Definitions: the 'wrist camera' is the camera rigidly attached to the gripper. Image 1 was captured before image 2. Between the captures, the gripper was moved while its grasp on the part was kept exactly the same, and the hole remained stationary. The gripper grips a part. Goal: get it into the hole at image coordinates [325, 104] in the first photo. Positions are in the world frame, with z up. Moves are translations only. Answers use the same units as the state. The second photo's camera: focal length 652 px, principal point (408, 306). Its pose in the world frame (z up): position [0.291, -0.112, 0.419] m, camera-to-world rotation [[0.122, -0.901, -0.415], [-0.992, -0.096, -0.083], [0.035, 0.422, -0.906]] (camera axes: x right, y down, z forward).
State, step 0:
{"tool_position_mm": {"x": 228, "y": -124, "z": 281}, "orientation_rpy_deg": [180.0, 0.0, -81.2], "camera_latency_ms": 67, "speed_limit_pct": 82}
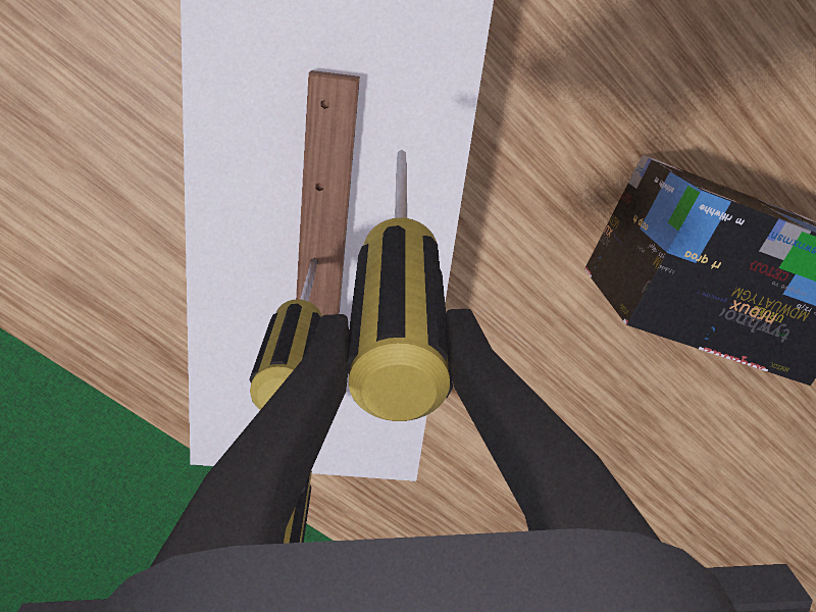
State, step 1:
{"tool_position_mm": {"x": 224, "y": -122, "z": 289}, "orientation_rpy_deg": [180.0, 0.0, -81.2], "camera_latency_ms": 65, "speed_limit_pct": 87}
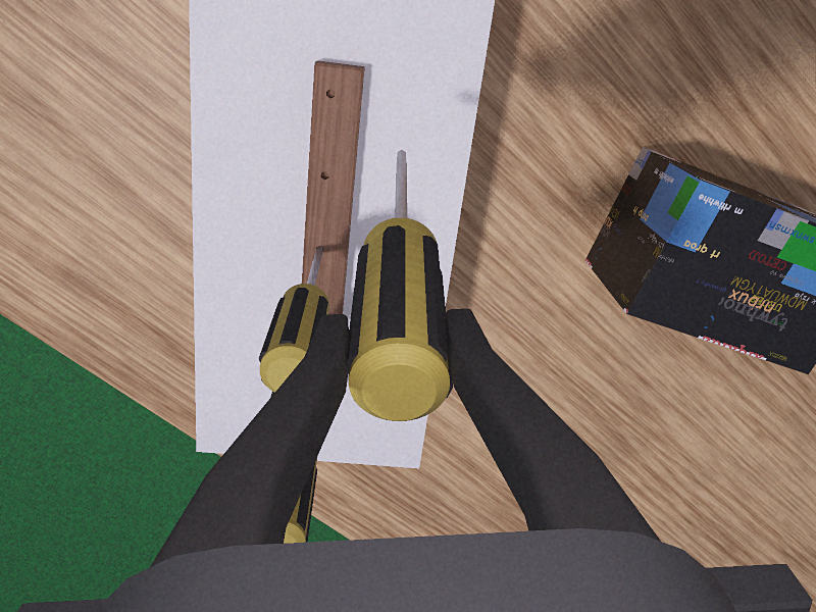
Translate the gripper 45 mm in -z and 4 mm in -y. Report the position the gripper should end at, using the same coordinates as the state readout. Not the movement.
{"x": 224, "y": -126, "z": 244}
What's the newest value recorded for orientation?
[180.0, 0.0, -81.2]
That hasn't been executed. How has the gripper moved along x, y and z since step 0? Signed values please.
{"x": -4, "y": 2, "z": 8}
